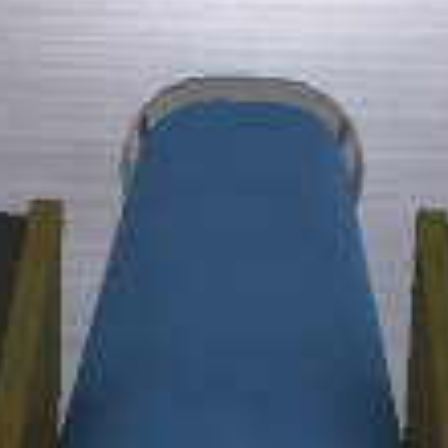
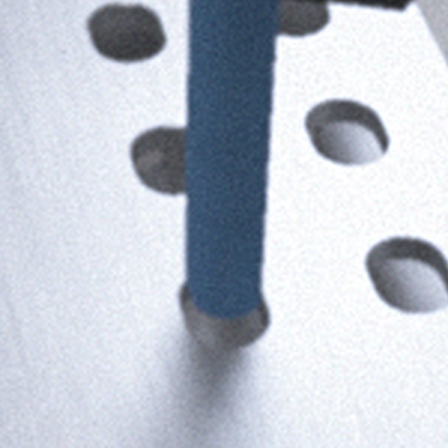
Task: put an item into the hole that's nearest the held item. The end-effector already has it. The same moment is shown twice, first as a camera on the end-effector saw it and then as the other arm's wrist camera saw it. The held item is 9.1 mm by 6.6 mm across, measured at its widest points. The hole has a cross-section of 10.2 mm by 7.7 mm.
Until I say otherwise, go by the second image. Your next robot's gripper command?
It's lined up and straight, so guide it straight in.
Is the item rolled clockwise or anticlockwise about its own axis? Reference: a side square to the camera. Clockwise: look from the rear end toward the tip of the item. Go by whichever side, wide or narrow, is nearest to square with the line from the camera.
Anticlockwise
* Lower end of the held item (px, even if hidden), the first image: x=241, y=175
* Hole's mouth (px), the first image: x=241, y=170
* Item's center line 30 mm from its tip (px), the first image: x=234, y=356
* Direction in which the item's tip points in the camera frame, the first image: [-0.04, 0.02, 1.00]
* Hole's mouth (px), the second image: x=224, y=306
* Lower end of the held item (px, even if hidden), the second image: x=223, y=288
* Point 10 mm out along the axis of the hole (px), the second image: x=227, y=228
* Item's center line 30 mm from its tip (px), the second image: x=232, y=22
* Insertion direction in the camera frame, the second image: [-0.01, 0.63, 0.77]
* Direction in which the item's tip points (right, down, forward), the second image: [-0.01, 0.63, 0.78]
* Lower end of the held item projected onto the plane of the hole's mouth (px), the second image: x=222, y=307
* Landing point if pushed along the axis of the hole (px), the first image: x=241, y=165
